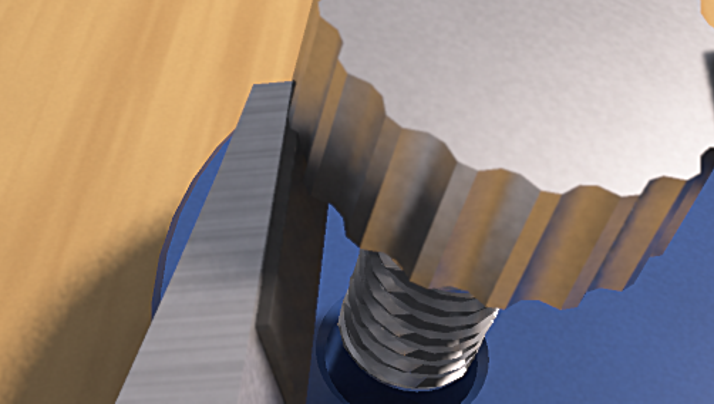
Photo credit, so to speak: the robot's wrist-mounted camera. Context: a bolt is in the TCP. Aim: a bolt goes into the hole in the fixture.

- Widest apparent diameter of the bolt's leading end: 132 px
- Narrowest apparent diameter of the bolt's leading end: 105 px
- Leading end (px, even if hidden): (407, 332)
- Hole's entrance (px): (403, 350)
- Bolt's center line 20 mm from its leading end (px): (455, 216)
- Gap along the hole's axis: 3.0 mm
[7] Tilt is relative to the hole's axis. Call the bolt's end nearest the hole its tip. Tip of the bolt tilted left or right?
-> Left
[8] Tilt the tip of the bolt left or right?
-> Right
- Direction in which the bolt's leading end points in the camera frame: [-0.27, 0.72, 0.64]
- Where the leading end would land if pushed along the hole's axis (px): (403, 348)
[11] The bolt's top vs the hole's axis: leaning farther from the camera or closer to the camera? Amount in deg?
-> 1.5° farther
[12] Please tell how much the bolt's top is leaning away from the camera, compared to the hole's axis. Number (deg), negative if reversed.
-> 1.5
